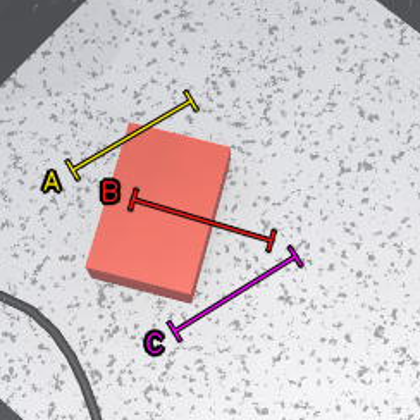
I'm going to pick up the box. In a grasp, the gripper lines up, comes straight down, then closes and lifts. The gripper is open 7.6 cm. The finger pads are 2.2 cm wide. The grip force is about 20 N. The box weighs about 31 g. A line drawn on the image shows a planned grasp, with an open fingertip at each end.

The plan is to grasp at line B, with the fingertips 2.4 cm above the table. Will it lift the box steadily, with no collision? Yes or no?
No
